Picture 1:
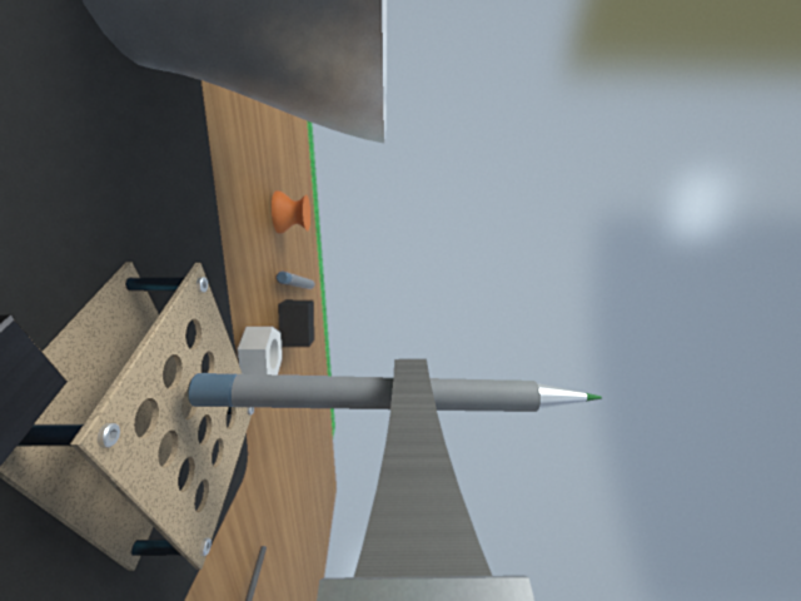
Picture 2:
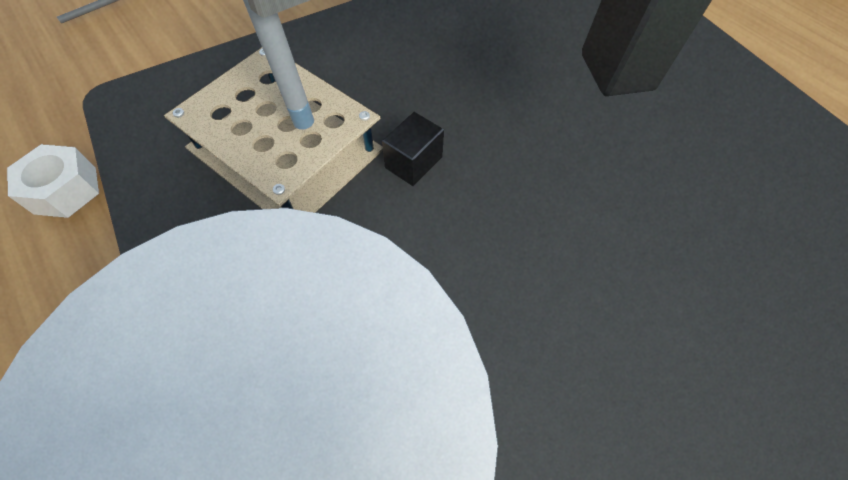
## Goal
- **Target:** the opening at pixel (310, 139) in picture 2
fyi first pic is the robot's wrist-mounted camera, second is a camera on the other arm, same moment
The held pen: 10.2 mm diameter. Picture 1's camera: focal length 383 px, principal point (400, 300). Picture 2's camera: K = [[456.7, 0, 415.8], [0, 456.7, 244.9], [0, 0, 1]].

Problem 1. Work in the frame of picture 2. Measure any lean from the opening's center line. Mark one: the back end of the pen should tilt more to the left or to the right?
right
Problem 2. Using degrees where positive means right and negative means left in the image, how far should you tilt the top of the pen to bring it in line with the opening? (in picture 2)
2°
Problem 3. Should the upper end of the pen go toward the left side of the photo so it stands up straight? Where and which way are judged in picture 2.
No
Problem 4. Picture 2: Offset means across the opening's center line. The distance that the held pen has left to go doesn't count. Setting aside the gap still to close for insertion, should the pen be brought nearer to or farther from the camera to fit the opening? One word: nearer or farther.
nearer
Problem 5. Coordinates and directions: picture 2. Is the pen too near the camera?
No
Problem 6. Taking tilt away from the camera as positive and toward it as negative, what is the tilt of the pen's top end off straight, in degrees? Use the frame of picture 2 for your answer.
+2°
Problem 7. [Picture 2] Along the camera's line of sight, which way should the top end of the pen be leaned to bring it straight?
Toward the camera
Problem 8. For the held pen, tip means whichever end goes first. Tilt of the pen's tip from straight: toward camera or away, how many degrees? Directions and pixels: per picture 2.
Toward, 2°
